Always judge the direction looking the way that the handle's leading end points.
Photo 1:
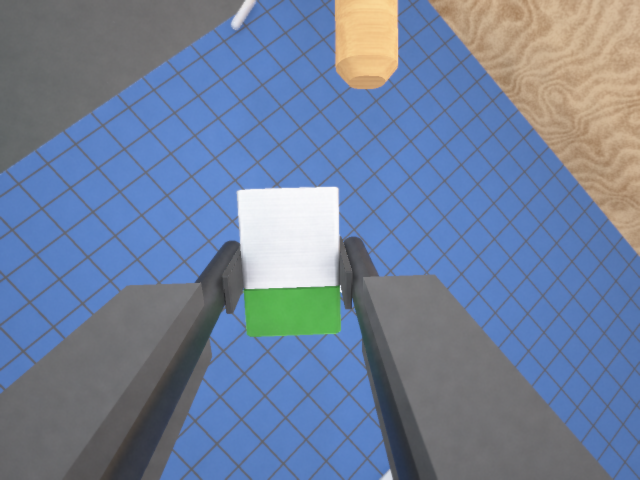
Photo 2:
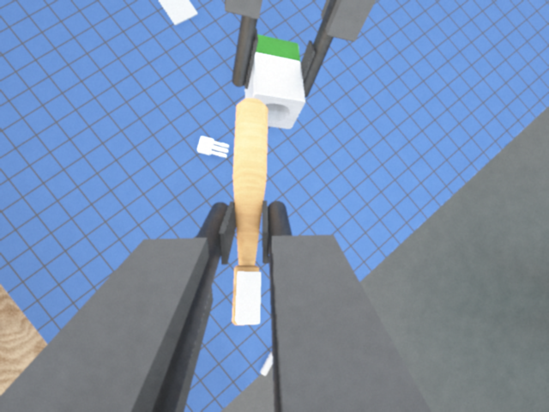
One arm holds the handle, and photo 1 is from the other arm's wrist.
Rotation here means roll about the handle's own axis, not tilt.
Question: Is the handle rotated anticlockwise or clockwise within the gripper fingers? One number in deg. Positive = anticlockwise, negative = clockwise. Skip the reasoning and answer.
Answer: -13
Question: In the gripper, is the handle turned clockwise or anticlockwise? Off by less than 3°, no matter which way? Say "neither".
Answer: Clockwise
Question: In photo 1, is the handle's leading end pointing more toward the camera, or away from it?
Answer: Toward
